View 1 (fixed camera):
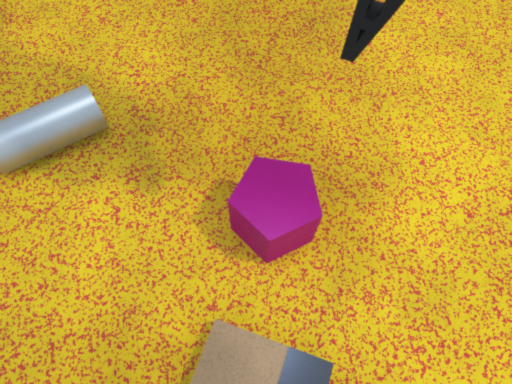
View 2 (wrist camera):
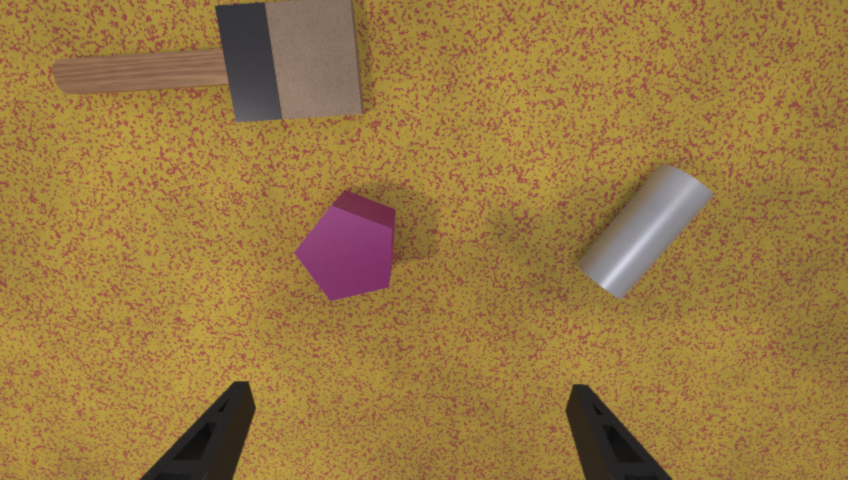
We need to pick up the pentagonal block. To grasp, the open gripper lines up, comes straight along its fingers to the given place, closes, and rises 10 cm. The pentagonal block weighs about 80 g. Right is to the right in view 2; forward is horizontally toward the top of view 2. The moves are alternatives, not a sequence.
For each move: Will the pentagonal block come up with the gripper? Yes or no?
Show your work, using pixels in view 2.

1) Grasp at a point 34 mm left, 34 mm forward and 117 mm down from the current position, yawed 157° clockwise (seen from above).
Open fingertips: (269, 241) and (436, 173)
Their height above the table: 35 mm
Way in: clear.
The fingers overlap it by 11 mm from their tips.
They meet a corner or a slope.
That's too steep for friction to hold.
Answer: No

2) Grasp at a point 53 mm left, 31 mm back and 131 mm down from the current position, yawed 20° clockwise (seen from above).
Open fingertips: (249, 280) and (404, 332)
Their height above the table: 22 mm
Way in: clear.
Between the pads: nothing. They close 10 mm to the side of it.
Answer: No

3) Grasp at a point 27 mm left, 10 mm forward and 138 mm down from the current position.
Open fingertips: (285, 237) and (451, 240)
Their height above the table: 15 mm
Way in: clear.
The fingers overlap it by 33 mm from their tips.
Width at the pads: 52 mm
Once gripped, the pads press on it head-on.
Weight: about 80 g
Center of mass: (353, 243)
The pads can hold that.
Answer: Yes

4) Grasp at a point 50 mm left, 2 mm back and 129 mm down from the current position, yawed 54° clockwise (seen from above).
Open fingertips: (276, 194) and (380, 324)
Their height above the table: 24 mm
Way in: clear.
The fingers overlap it by 22 mm from their tips.
Width at the pads: 40 mm
Once gripped, the pads press on it about 20° from head-on.
Weight: about 80 g
Center of mass: (353, 243)
The pads can hold that.
Answer: Yes

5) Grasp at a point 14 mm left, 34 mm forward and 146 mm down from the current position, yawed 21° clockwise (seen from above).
Open fingertips: (313, 166) and (466, 227)
Their height above the table: 7 mm
Way in: clear.
The fingers overlap it by 41 mm from their tips.
Width at the pads: 40 mm
Once gripped, the pads press on it about 20° from head-on.
Weight: about 80 g
Center of mass: (353, 243)
The pads can hold that.
Answer: Yes

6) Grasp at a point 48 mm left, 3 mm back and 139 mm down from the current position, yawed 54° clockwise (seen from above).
Open fingertips: (284, 192) and (384, 318)
Their height above the table: 14 mm
Way in: clear.
The fingers overlap it by 32 mm from their tips.
Width at the pads: 41 mm
Once gripped, the pads press on it about 20° from head-on.
Weight: about 80 g
Center of mass: (353, 243)
The pads can hold that.
Answer: Yes
